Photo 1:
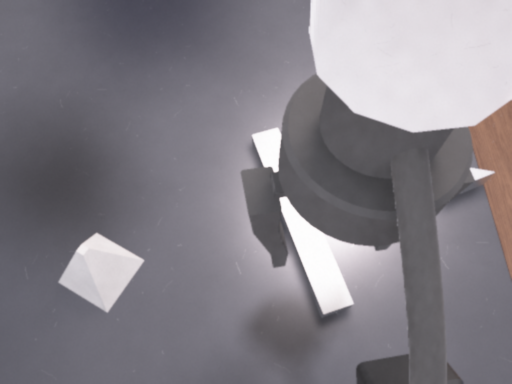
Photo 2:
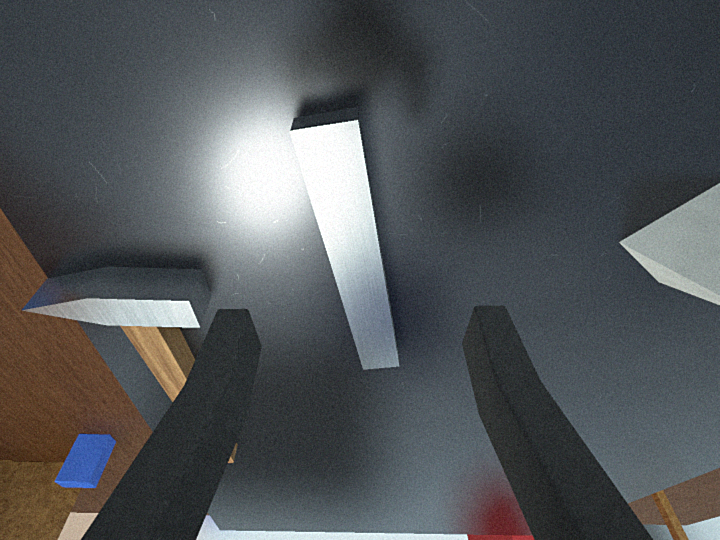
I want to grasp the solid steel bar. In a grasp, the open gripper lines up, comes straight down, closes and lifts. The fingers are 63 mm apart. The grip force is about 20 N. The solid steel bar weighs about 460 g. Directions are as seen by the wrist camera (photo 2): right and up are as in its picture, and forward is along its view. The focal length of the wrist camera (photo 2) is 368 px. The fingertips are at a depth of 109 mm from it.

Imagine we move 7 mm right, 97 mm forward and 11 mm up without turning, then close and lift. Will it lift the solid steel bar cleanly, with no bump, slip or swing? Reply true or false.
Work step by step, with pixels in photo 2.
Open fingertips: (316, 281) and (429, 279)
Their height above the table: 8 mm
Way in: clear.
The fingers overlap it by 4 mm from their tips.
Width at the pads: 28 mm
Once gripped, the pads press on it about 5° from head-on.
Weight: about 460 g
Center of mass: (361, 276), 1 mm horizontally from the middle of where it's gripped
The pads can hold that.
Answer: true
